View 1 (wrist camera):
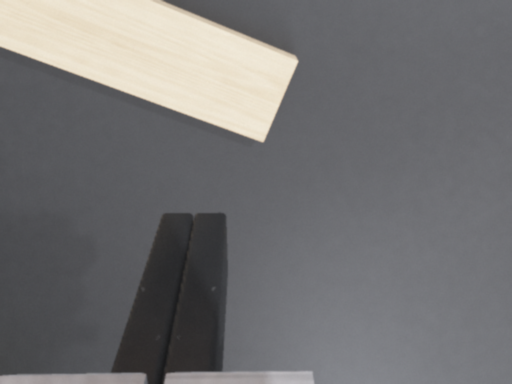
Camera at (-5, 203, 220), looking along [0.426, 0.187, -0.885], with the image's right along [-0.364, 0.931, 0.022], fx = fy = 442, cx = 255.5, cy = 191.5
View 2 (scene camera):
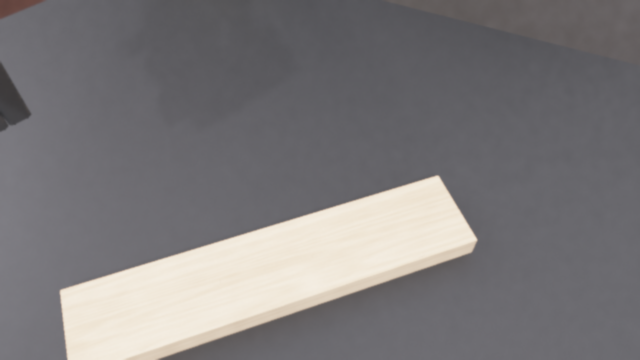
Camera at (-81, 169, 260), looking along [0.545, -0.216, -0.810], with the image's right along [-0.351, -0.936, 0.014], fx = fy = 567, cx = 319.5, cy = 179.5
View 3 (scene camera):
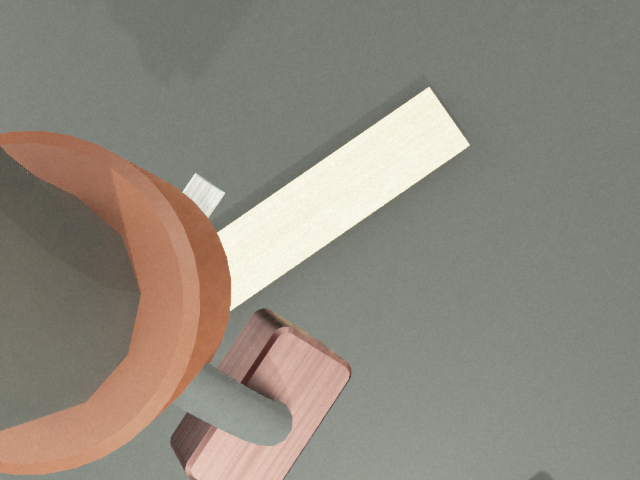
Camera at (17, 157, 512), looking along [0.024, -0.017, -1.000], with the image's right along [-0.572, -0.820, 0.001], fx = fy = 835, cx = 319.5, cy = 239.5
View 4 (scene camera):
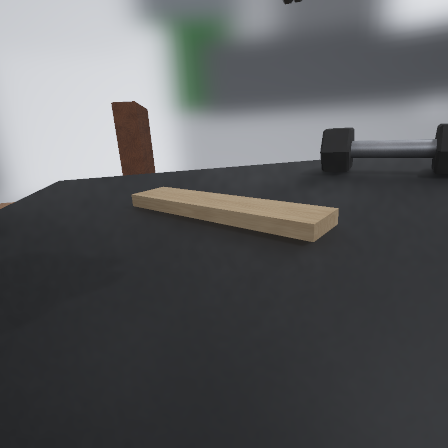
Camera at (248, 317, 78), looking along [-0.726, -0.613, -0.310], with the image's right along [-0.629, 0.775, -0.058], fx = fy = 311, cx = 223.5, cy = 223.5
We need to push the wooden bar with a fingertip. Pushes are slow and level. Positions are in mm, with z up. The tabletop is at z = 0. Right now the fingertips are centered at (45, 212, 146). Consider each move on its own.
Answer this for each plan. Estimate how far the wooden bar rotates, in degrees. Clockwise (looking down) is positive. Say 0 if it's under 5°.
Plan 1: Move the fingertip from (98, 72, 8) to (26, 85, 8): 23
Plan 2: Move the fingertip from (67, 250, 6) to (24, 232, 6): -15
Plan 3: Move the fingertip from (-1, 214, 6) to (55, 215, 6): 18
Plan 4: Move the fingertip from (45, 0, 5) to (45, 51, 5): 0
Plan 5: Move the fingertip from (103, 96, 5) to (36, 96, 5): 20
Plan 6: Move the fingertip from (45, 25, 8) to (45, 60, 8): 0
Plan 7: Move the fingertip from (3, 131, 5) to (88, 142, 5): -35
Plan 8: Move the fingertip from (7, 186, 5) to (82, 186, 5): 34
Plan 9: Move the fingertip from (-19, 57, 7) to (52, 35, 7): -14
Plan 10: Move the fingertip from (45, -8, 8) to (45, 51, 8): 0
